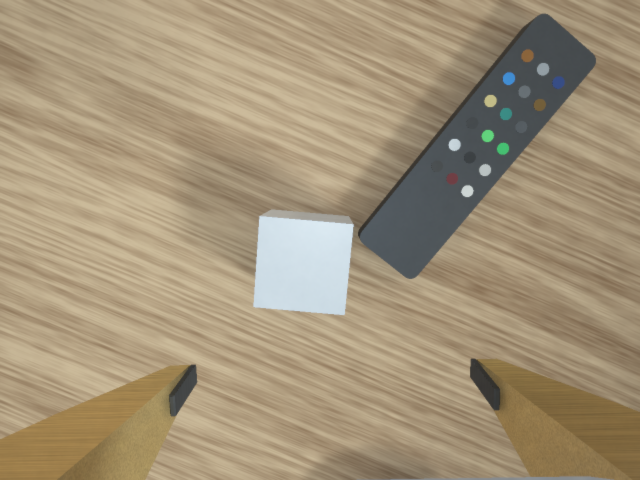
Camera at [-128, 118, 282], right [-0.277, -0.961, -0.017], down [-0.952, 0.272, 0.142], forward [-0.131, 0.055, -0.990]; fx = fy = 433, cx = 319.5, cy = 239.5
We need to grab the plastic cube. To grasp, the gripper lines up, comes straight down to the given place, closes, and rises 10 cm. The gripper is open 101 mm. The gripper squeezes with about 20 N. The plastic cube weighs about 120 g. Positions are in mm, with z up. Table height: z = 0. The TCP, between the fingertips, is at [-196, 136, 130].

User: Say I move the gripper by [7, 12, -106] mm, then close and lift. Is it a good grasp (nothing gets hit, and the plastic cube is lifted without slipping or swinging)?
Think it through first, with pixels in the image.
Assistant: Open fingertips: [226, 290] and [391, 286]
Their height above the table: 24 mm
Way in: clear.
The fingers overlap it by 26 mm from their tips.
Width at the pads: 51 mm
Once gripped, the pads press on it head-on.
Weight: about 120 g
Center of mass: [305, 257], 21 mm horizontally from the middle of where it's gripped
The pads can hold that.
Answer: Yes

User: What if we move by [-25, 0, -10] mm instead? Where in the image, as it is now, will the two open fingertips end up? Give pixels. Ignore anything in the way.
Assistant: [224, 418] and [475, 413]

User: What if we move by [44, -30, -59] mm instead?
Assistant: [262, 221] and [469, 216]

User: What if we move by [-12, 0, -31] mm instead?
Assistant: [226, 368] and [453, 363]

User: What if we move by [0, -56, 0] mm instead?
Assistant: [341, 334] and [621, 328]

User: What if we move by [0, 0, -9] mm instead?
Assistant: [203, 363] and [462, 358]

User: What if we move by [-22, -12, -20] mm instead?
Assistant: [254, 392] and [494, 387]

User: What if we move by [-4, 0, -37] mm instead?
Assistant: [223, 345] and [445, 341]

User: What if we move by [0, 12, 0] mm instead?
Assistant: [165, 381] and [436, 376]
